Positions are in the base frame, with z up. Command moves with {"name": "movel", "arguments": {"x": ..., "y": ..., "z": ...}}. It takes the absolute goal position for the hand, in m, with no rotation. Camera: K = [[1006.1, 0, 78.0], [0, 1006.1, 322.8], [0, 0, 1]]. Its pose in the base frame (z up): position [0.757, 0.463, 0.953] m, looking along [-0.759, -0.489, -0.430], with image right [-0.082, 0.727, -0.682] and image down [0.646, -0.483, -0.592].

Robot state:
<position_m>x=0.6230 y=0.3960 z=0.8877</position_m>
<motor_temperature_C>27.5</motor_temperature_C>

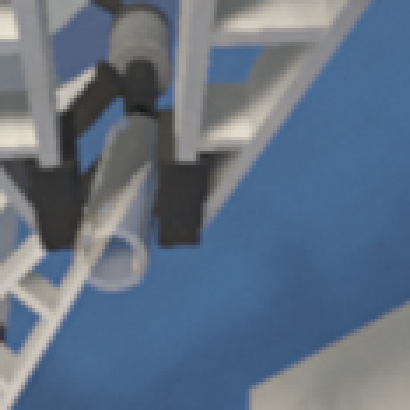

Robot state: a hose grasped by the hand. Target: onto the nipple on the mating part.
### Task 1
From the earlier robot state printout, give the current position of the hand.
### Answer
x=0.6230 y=0.3960 z=0.8877
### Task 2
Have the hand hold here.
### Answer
{"name": "movel", "arguments": {"x": 0.6230, "y": 0.3960, "z": 0.8877}}
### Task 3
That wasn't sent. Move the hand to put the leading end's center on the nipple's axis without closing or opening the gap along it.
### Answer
{"name": "movel", "arguments": {"x": 0.6234, "y": 0.3946, "z": 0.8854}}
